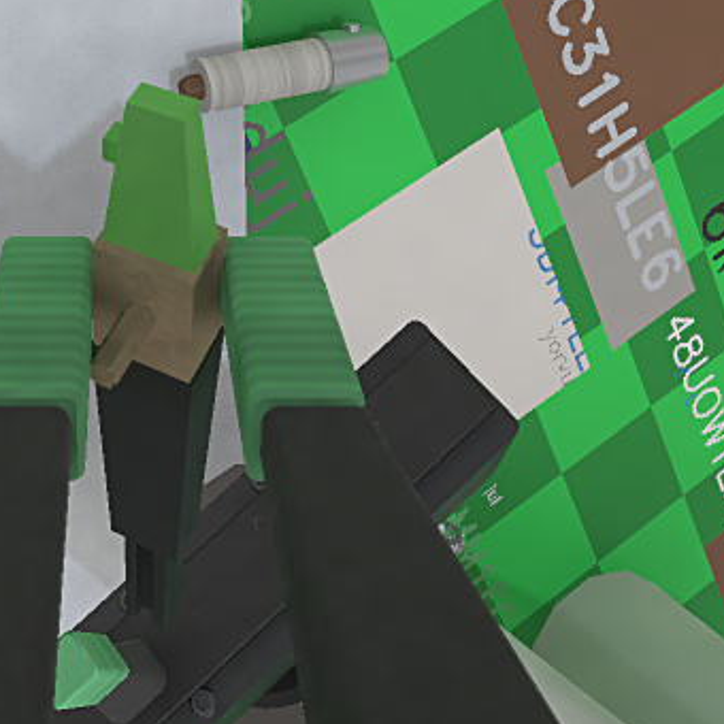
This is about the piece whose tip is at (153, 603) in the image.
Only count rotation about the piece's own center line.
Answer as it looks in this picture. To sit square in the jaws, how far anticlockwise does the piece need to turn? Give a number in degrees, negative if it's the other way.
27

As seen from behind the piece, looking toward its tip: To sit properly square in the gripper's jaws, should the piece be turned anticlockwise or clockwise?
anticlockwise
